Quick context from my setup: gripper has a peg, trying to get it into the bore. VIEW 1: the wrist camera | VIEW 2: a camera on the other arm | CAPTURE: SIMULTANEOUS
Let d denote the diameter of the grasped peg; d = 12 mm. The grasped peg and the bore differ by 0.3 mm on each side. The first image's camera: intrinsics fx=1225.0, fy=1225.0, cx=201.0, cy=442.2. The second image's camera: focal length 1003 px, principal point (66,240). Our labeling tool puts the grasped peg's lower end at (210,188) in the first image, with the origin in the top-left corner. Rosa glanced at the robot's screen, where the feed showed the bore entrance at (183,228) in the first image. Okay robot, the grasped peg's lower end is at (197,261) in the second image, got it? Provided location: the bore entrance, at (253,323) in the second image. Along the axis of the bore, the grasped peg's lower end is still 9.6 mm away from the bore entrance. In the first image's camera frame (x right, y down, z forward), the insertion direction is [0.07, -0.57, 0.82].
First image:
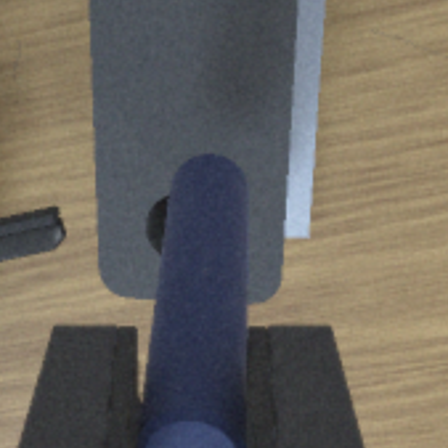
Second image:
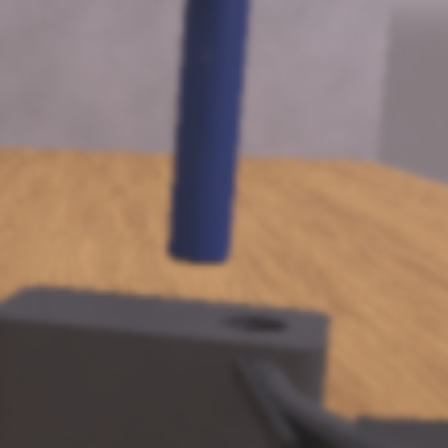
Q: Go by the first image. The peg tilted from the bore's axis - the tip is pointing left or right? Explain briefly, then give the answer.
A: Tip at (210,188)
50 mm back along its center line: (197,364)
If it were straight, that would be at (181,359)
The difference has a component of 16.3 px right
At about 8.43 px/mm, that's 16.3 / 8.43 = 1.9 mm
Its tail end leans asin(1.9 / 50) = 2° that way, so its tip points left
So: Left
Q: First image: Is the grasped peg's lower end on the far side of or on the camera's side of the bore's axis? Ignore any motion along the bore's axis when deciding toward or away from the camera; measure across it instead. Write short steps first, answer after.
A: The first image: tip at (210,188), bore at (183,228)
The second image: tip at (197,261), bore at (253,323)
Let g be the gap along the axis, d the offset away from the first image's camera, and s the offset to the right in the first image
s ≈ 2.9 mm
In the first image it looks -6.7 mm out along the axis: 0.43 g + 0.9 d - 0.02 s = -6.7
In the second image it looks 10.7 mm out along the axis: 0.97 g - 0.05 d + 0.22 s = 10.7
Solving: g = 9.8 mm, d = -12.0 mm
So: Camera's side
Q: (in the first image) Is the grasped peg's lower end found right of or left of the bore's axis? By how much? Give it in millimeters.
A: 2.9 mm right
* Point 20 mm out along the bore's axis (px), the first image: (172,285)
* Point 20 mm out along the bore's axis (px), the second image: (260,213)
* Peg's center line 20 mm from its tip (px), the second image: (205,154)
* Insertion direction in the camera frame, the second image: [-0.04, 0.99, 0.16]
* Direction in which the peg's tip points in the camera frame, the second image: [-0.06, 0.99, 0.13]
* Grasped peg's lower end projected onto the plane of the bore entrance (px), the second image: (194,311)
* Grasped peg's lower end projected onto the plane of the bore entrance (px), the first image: (214,164)
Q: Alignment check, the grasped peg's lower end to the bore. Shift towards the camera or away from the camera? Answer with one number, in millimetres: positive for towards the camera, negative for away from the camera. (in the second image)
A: +5.9
